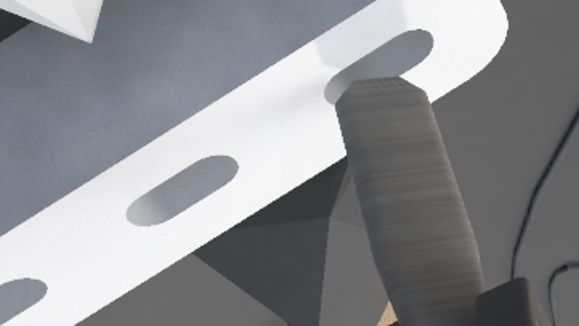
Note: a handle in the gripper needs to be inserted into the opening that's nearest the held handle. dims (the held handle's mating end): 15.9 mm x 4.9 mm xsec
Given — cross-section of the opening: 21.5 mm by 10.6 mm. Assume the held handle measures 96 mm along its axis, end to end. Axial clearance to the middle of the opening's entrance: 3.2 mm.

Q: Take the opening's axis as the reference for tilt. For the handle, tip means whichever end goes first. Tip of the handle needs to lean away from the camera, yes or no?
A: No
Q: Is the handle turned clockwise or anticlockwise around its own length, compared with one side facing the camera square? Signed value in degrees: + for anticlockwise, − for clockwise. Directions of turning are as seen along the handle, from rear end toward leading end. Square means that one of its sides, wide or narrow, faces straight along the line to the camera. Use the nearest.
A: -16
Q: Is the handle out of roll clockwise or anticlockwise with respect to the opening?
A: Clockwise
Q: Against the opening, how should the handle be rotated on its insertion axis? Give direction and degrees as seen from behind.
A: Anticlockwise 30°
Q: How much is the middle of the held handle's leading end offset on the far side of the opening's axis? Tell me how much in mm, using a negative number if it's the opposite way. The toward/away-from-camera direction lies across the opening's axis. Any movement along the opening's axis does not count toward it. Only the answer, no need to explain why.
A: -1.0
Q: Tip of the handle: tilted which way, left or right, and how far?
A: 9° to the right
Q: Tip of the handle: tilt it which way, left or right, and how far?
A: 9° to the left
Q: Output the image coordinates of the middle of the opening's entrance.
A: (379, 68)
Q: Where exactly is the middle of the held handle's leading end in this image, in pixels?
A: (376, 84)
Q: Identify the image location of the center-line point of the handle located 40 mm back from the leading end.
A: (434, 282)
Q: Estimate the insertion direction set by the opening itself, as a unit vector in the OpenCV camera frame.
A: [-0.44, -0.75, 0.50]
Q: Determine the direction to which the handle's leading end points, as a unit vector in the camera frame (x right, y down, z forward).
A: [-0.27, -0.76, 0.60]
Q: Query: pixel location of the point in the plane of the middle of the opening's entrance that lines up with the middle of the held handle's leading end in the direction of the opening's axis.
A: (368, 70)
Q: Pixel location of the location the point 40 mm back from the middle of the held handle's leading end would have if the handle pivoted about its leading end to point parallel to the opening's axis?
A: (481, 276)
